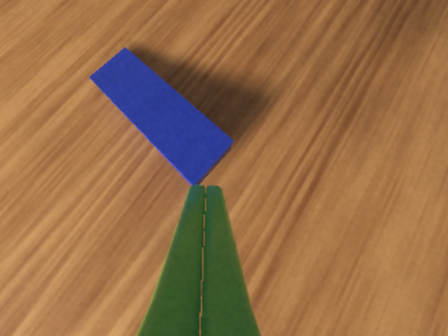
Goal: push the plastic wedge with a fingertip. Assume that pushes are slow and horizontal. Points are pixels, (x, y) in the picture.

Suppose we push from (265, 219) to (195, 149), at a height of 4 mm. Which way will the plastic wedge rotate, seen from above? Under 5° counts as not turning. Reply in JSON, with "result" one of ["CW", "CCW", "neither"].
{"result": "neither"}
